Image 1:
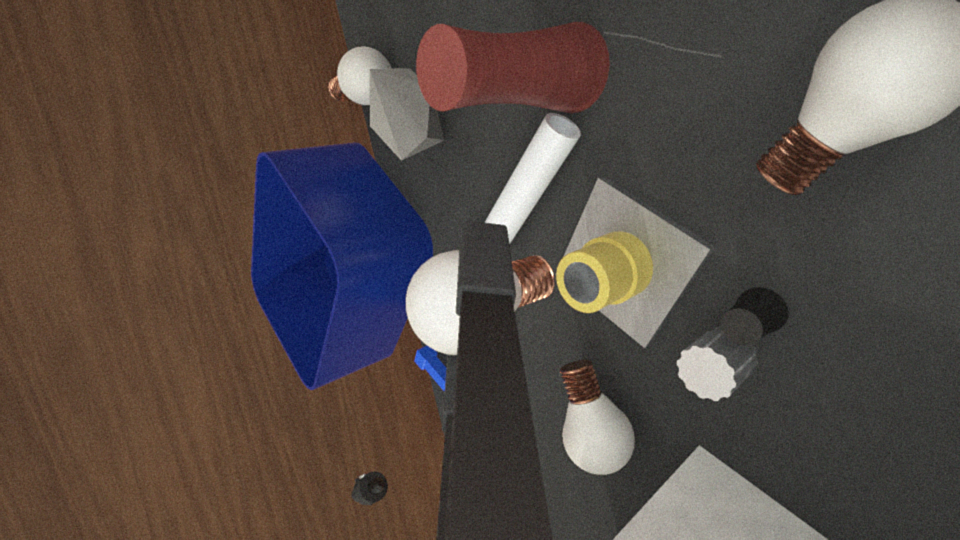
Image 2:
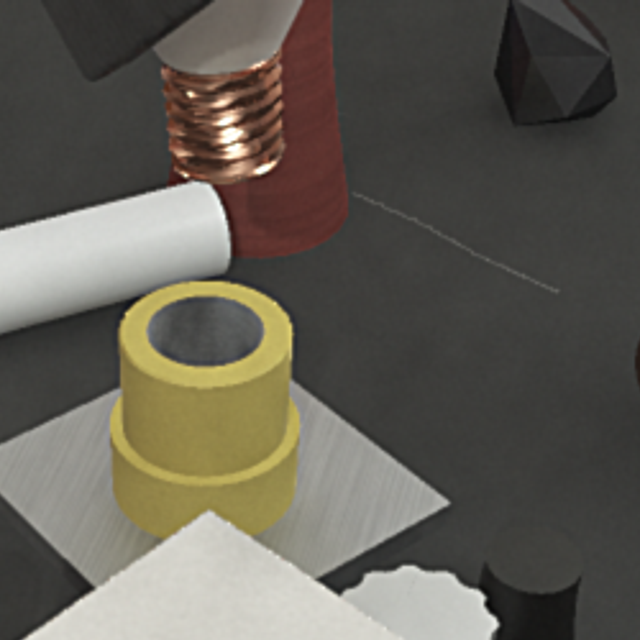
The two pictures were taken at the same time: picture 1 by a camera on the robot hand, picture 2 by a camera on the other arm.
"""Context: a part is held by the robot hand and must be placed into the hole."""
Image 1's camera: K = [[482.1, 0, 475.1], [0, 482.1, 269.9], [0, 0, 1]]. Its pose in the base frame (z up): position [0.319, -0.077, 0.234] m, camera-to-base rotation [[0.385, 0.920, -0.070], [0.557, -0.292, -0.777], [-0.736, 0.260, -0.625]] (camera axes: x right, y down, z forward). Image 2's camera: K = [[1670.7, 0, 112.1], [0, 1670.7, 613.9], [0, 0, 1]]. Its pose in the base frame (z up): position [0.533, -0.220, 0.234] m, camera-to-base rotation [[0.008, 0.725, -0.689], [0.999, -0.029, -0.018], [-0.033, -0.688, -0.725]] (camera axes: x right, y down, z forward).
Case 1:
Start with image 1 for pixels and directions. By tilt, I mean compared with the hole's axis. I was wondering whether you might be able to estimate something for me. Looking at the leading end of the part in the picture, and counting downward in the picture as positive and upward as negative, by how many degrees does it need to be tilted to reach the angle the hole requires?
-4°
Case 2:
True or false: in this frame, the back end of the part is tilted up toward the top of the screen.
True
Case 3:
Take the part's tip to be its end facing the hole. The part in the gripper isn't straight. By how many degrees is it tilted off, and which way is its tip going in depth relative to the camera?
4°, tip toward the camera
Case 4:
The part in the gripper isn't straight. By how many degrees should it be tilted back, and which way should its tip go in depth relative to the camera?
4°, tip away from the camera
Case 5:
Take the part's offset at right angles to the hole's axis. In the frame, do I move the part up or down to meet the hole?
down
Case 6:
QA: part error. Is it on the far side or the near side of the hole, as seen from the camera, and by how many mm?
Near side, 3.6 mm
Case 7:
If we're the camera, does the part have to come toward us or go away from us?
away from us
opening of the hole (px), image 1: (581, 282)
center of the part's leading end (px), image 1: (539, 276)
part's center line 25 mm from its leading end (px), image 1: (488, 292)
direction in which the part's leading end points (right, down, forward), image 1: [0.80, -0.23, 0.56]
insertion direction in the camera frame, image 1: [0.74, -0.26, 0.63]
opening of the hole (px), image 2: (205, 330)
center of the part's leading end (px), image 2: (227, 157)
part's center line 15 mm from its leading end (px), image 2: (220, 59)
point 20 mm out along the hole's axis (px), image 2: (206, 217)
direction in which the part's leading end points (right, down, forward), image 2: [0.11, 0.73, 0.68]
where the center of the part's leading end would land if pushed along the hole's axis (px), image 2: (224, 295)
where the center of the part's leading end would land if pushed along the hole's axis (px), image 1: (578, 260)
